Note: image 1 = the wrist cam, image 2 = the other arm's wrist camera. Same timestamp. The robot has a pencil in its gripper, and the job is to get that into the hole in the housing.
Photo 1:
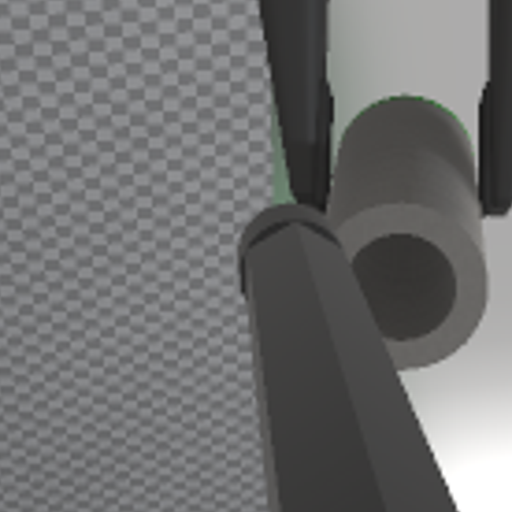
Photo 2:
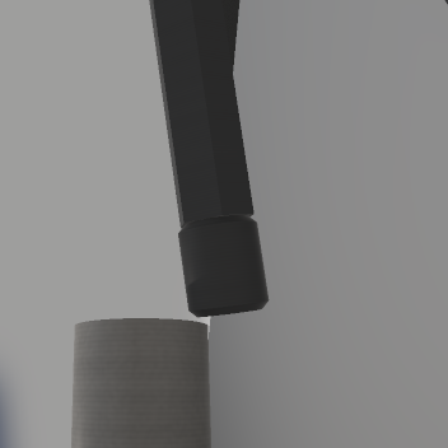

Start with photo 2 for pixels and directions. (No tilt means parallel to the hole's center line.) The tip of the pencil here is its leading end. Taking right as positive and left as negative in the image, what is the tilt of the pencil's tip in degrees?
7°
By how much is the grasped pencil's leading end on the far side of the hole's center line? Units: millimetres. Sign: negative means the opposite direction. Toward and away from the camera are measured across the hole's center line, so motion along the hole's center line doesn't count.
-3.1
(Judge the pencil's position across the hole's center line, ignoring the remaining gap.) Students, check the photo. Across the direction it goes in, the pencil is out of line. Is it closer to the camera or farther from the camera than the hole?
Closer
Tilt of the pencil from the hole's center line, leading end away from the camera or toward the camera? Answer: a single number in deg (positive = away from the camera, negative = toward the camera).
9
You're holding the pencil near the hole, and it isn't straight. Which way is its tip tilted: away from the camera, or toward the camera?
away
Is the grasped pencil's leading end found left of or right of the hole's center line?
Right
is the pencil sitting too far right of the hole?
yes
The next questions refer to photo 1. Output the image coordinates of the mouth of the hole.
(400, 287)
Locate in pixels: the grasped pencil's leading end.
(288, 252)
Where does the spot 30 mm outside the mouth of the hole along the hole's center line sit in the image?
(395, 407)
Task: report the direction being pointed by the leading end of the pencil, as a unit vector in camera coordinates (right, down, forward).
[-0.12, -0.03, 0.99]
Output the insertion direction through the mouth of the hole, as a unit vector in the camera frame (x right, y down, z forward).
[0.01, -0.17, 0.99]
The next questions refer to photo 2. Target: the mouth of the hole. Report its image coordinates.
(141, 326)
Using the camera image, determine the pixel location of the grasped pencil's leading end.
(229, 313)
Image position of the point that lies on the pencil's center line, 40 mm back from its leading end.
(188, 29)
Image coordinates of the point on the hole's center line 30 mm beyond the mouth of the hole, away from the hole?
(141, 130)
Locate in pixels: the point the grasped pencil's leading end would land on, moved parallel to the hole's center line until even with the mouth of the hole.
(229, 323)
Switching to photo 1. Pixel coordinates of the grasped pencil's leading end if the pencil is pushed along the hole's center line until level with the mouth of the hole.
(289, 248)
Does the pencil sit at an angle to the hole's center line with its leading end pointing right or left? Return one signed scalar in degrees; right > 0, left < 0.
-6
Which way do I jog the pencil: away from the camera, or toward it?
away
